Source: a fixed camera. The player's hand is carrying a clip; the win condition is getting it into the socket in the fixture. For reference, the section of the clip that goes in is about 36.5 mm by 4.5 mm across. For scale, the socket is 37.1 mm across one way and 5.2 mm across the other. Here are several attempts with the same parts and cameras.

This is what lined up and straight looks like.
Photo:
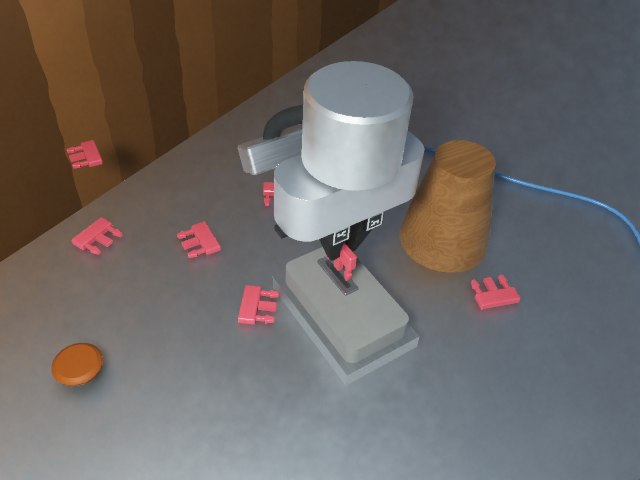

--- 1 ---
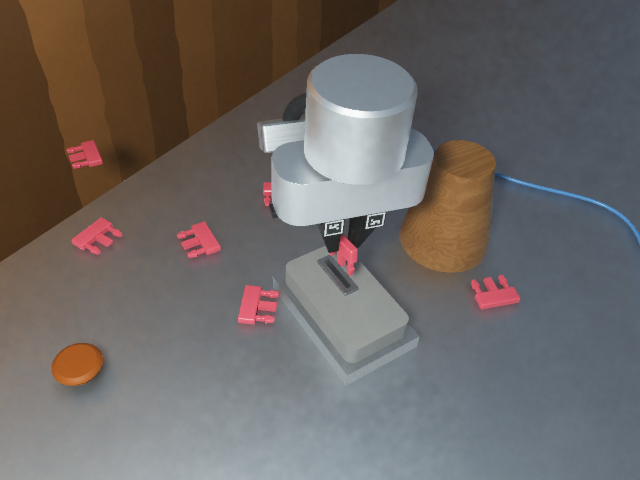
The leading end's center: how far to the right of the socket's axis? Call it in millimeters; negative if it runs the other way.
2.4
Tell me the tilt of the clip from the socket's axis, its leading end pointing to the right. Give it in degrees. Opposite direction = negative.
4
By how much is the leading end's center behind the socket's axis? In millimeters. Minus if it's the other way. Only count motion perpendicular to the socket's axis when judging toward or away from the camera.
0.3
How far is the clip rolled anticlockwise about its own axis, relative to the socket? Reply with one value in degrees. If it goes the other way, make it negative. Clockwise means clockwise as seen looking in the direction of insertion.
-1
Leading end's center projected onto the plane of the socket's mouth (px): (340, 273)
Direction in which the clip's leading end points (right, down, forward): [0.02, 0.73, 0.68]
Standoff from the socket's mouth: 13.6 mm

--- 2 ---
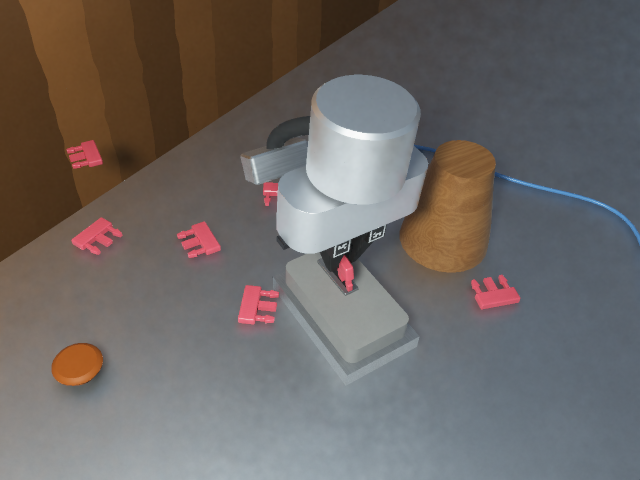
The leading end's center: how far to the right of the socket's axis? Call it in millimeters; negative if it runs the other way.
4.8
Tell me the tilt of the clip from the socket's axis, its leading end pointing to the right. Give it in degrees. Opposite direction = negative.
9
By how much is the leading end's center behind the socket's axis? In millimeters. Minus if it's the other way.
-6.4
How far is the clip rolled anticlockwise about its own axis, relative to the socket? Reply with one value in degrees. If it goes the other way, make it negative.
-9
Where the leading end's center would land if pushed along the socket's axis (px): (342, 279)
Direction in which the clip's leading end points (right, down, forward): [0.10, 0.71, 0.70]
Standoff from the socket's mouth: 1.8 mm
